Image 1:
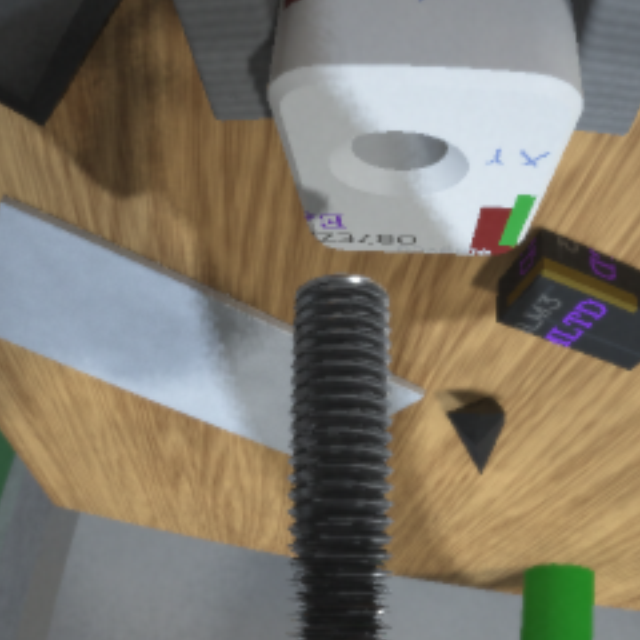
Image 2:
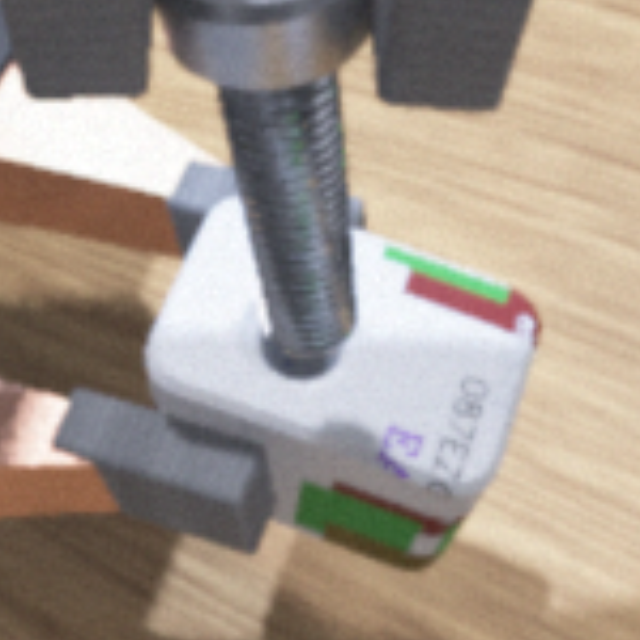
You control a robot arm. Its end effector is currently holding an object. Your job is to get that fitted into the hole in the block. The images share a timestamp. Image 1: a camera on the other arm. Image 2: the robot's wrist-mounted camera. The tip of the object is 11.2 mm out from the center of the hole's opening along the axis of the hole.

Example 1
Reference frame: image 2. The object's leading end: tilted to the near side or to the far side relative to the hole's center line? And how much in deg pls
Near side, 5.1 deg

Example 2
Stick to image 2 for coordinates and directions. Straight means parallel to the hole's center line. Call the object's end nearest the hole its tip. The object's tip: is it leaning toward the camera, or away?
toward

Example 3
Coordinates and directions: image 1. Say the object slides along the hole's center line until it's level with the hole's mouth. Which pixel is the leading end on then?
(348, 173)

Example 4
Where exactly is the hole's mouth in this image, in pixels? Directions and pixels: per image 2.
(302, 333)

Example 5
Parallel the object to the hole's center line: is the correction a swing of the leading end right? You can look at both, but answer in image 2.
No

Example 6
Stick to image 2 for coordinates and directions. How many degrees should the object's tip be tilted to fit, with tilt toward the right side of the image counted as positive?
-8.7°

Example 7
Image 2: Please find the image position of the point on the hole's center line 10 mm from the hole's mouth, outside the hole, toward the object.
(309, 279)

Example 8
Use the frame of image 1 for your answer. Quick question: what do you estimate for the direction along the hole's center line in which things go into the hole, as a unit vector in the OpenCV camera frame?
[0.04, -0.99, 0.11]

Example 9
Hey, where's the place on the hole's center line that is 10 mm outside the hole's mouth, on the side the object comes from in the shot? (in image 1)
(395, 276)

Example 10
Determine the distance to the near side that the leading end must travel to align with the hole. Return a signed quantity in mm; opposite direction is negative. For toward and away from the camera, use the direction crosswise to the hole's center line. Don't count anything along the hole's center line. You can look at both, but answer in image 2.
-4.6

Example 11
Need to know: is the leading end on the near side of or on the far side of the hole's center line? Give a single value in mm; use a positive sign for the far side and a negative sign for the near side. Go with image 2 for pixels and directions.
-4.6

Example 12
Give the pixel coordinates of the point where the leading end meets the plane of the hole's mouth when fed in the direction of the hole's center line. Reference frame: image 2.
(302, 377)

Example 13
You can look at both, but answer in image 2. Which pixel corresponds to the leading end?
(310, 320)

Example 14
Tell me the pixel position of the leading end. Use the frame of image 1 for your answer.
(341, 294)

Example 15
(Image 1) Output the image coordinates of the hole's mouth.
(398, 166)

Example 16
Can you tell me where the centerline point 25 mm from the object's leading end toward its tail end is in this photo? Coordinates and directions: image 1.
(340, 609)

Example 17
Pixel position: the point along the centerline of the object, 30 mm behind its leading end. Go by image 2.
(272, 47)

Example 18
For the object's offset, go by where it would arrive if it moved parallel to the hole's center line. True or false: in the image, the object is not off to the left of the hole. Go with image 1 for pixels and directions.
False

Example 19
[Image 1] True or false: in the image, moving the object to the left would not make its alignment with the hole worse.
False
